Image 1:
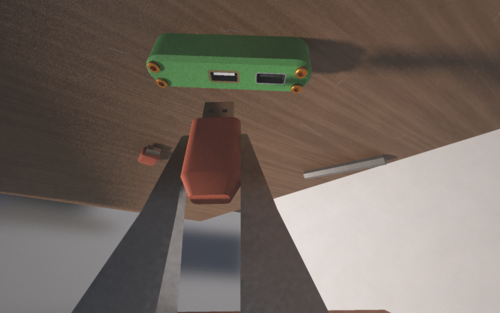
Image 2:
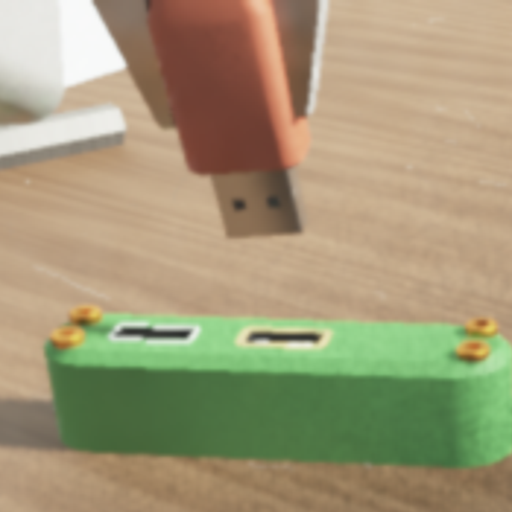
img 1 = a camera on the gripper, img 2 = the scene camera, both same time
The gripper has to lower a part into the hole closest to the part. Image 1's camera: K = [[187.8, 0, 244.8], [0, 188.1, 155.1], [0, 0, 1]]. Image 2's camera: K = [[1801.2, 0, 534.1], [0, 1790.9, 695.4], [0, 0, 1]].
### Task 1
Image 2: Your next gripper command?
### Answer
Tilt the part's tail end 7° right and 7° farther from the camera, pivoting on its leading end. Shift the part 1 mm right and 1 mm farther from the camera. Then guide it straight in.
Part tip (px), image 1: (219, 105)
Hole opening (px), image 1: (224, 76)
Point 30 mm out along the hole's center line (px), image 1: (214, 130)
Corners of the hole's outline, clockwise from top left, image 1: (210, 71), (237, 72), (237, 81), (211, 80)
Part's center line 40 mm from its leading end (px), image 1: (210, 196)
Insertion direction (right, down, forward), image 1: [0.07, -0.89, 0.45]
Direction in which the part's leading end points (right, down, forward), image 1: [-0.01, -0.81, 0.58]
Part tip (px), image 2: (267, 230)
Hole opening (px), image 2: (284, 337)
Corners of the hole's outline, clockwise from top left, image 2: (250, 330), (325, 332), (318, 345), (242, 342)
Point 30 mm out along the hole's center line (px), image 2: (264, 151)
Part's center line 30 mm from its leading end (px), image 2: (220, 39)
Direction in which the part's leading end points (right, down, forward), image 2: [0.12, 0.73, 0.68]
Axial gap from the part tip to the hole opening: 18 mm
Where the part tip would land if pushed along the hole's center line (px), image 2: (279, 339)
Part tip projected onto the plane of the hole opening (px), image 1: (225, 75)
